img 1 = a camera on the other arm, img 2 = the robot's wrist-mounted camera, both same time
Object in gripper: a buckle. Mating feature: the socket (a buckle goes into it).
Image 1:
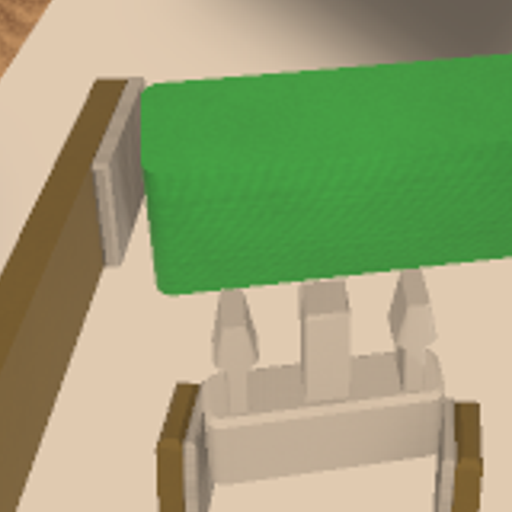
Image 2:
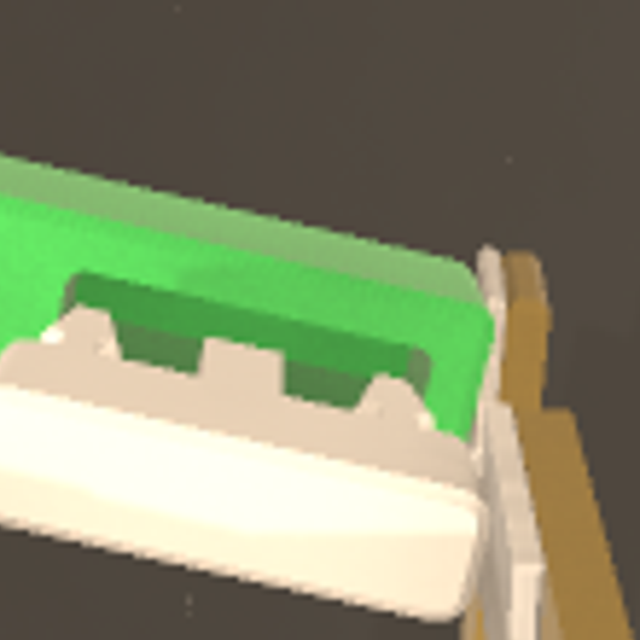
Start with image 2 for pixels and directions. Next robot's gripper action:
It's lined up and straight, so slide it straight in.
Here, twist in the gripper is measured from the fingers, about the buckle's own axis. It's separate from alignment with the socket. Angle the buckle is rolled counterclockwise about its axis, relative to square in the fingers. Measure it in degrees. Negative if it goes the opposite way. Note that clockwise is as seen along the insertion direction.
-13
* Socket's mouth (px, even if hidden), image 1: x=321, y=240
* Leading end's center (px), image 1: x=325, y=297
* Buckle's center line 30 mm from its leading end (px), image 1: x=324, y=423
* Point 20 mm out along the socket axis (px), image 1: x=321, y=334
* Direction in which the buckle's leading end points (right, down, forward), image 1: [0.03, -0.82, -0.57]
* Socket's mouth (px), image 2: x=243, y=353
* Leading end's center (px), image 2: x=234, y=381
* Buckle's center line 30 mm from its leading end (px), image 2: x=225, y=483
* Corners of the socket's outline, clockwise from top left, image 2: x=68, y=267, x=436, y=351, x=414, y=437, x=49, y=354
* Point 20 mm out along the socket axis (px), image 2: x=238, y=408
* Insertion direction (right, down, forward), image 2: [0.00, -0.20, 0.98]
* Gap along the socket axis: 12.2 mm
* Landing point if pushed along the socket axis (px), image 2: x=237, y=348
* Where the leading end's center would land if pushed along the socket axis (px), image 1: x=325, y=238
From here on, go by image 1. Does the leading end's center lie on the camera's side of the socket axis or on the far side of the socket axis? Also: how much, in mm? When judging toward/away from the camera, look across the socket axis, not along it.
Far side, 0.4 mm
